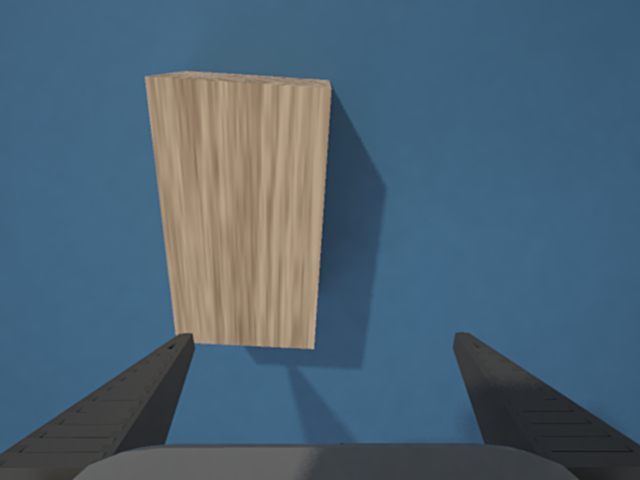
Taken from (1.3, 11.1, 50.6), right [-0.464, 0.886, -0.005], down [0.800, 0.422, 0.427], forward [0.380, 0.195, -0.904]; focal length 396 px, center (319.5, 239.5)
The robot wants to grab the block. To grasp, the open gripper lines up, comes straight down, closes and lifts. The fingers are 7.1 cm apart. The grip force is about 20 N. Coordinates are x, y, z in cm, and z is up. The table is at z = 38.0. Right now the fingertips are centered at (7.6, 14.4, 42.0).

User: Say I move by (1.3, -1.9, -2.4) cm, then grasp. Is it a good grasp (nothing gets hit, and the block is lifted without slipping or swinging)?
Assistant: Yes

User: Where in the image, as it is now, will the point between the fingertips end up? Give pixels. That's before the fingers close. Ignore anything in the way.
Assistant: (255, 298)

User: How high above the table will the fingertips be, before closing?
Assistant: 1.5 cm
